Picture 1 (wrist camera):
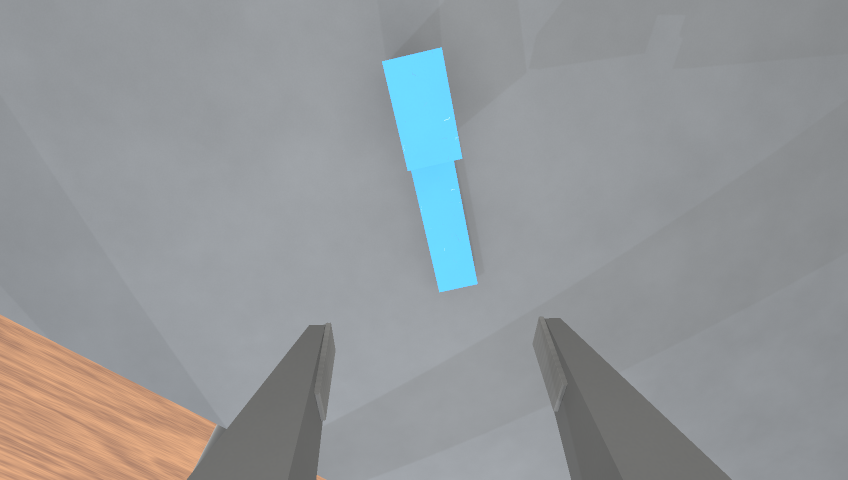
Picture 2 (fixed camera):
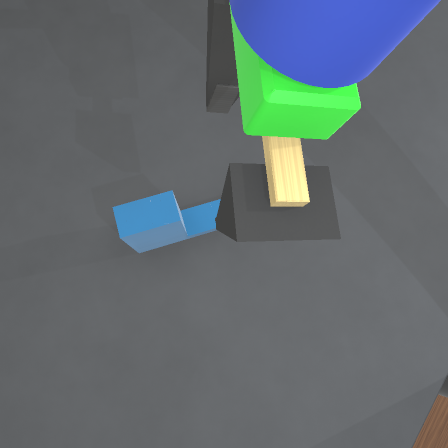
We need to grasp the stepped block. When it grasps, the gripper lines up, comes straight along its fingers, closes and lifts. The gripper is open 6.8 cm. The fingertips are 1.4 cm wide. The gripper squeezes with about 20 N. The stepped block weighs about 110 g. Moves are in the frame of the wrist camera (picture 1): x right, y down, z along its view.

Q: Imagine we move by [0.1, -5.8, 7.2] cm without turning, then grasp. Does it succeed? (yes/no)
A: no

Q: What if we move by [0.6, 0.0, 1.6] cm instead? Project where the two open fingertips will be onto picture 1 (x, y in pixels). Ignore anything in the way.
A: [359, 326] and [541, 321]

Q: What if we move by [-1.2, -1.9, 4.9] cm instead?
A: [329, 268] and [481, 265]

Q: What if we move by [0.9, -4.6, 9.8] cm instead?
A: [386, 215] and [507, 213]

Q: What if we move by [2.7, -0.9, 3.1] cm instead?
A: [417, 296] and [582, 292]
